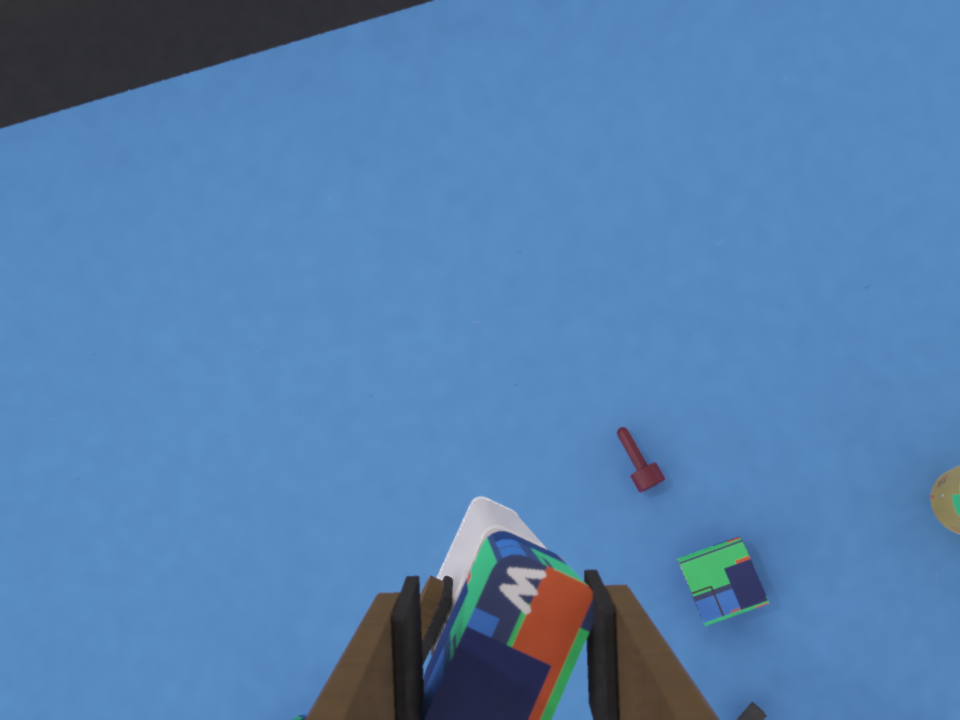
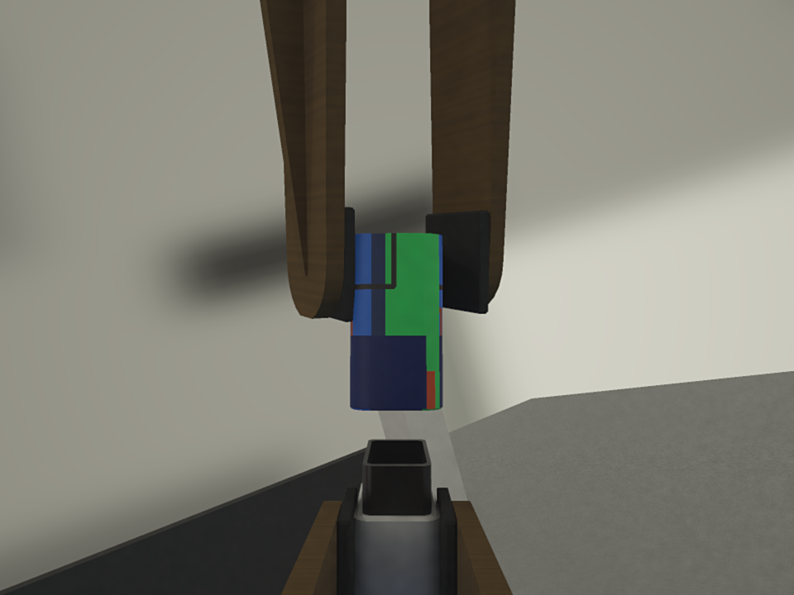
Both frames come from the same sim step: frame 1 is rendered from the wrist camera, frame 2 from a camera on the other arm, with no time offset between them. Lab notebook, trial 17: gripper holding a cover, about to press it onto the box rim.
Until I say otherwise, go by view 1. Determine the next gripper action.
It's lined up and straight, so slide it straight on.
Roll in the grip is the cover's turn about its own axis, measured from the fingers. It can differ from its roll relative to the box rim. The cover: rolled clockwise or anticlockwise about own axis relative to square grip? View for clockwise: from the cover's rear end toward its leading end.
clockwise
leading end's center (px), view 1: (496, 624)
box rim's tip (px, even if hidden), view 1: (493, 614)
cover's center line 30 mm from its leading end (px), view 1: (507, 670)
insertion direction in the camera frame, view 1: [-0.04, 0.10, 0.99]
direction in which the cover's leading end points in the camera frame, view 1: [-0.04, 0.10, 0.99]
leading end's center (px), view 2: (396, 400)
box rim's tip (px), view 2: (396, 451)
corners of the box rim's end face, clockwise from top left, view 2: (368, 439), (425, 439), (432, 466), (361, 466)
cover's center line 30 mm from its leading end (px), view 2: (396, 252)
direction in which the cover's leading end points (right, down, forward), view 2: [0.00, 1.00, -0.04]
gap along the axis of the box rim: 10.0 mm
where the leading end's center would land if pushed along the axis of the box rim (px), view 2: (396, 450)
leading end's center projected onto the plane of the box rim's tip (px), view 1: (493, 613)
